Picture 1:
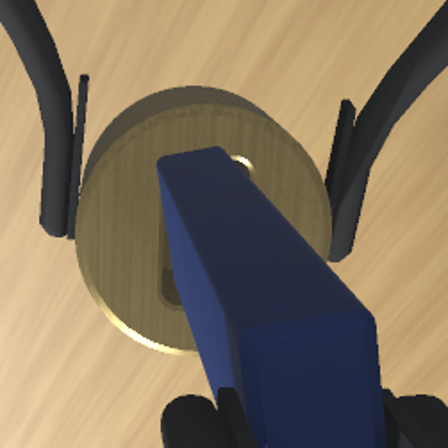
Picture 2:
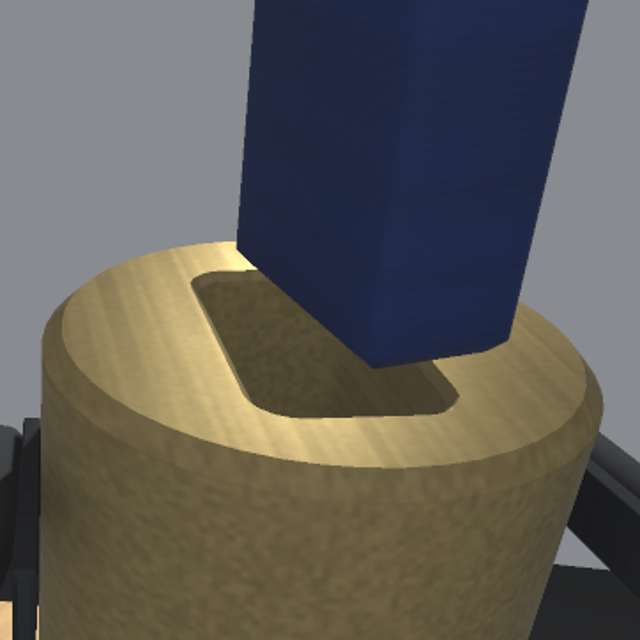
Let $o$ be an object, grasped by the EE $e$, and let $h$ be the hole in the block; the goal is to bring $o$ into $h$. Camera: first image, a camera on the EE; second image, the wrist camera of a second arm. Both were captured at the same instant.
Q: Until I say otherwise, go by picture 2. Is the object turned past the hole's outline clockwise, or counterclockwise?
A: counterclockwise

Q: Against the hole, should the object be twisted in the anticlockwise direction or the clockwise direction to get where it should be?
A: clockwise

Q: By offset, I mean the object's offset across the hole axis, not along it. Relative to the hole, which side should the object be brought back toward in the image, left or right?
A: Left

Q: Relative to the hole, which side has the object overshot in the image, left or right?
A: Right

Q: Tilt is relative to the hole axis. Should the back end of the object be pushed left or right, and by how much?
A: Right, 2°

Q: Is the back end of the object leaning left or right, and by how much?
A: Left, 2°

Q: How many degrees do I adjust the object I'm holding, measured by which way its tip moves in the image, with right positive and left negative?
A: -2°

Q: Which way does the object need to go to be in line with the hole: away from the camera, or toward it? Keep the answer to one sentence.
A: It needs to go away from the camera.
